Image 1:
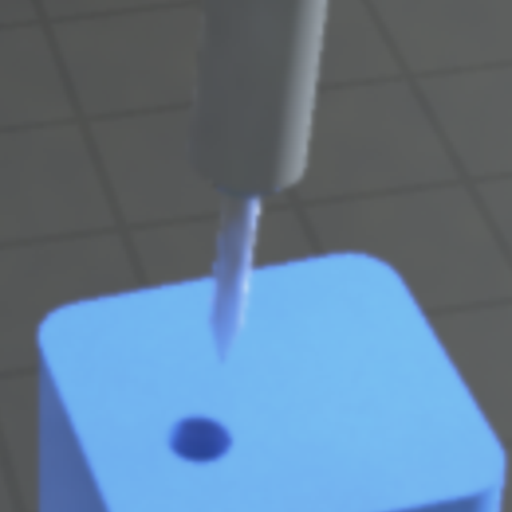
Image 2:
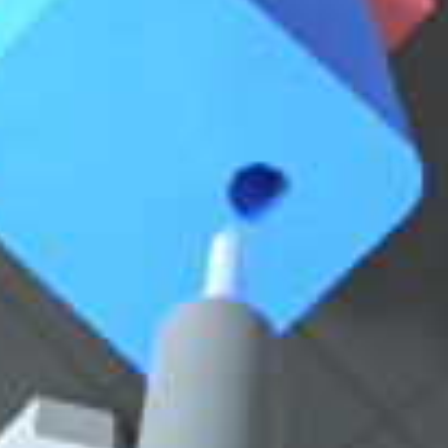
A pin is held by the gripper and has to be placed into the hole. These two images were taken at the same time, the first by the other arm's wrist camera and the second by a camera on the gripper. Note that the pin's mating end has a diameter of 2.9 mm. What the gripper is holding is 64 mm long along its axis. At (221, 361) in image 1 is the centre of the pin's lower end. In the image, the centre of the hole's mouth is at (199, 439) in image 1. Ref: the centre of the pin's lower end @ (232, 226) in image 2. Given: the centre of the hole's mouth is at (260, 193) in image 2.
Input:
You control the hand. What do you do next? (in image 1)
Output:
Tilt the pin's tail end 3° left and 5° toward the camera, pivoting on its tip. Shift the pin 1.6 mm left and 2.3 mm toward the camera. Then push it straight in.
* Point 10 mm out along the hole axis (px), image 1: (203, 355)
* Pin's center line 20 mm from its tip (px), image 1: (243, 174)
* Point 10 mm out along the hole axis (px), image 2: (268, 248)
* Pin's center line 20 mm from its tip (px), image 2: (221, 346)
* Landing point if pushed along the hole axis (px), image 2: (228, 188)
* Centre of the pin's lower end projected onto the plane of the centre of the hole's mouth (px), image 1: (218, 422)
